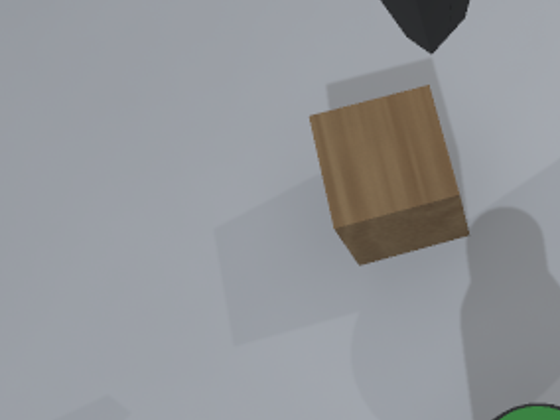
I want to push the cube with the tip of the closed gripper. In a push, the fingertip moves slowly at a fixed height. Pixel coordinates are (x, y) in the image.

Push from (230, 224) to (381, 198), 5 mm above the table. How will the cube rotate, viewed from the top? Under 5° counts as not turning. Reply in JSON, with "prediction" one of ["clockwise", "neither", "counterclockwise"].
{"prediction": "neither"}
